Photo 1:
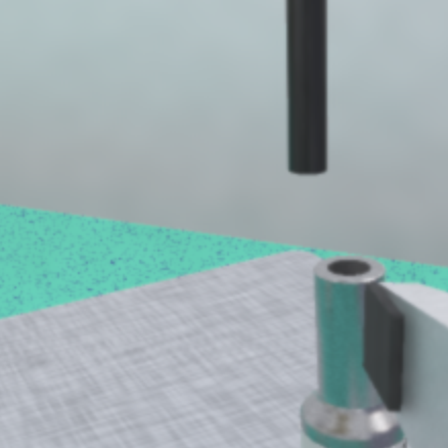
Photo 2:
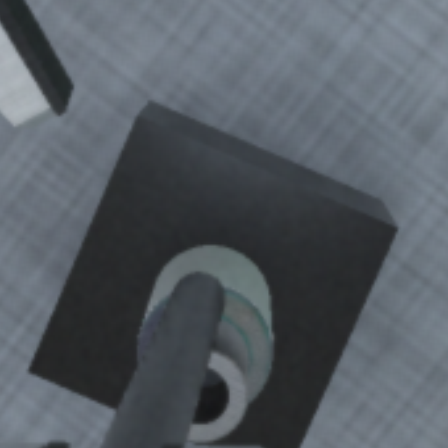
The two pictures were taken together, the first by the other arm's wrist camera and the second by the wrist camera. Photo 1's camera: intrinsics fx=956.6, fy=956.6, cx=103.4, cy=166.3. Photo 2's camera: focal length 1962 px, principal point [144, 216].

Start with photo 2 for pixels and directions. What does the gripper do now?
Move the grasped tube 2.05 cm toward the bottom of the picture. Then guide it straight in.
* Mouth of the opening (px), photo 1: [349, 267]
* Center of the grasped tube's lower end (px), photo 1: [307, 169]
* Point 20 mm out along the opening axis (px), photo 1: [346, 182]
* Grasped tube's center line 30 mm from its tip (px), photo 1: [306, 18]
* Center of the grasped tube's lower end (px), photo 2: [199, 298]
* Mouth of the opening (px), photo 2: [199, 395]
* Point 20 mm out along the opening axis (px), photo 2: [196, 423]
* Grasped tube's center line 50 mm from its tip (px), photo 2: [174, 363]
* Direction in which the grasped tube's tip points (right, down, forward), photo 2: [0.09, -0.11, 0.99]
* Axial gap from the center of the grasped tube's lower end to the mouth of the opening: 2.89 cm
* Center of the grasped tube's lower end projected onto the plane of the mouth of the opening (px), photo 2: [203, 269]
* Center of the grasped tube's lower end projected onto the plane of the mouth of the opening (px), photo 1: [312, 303]
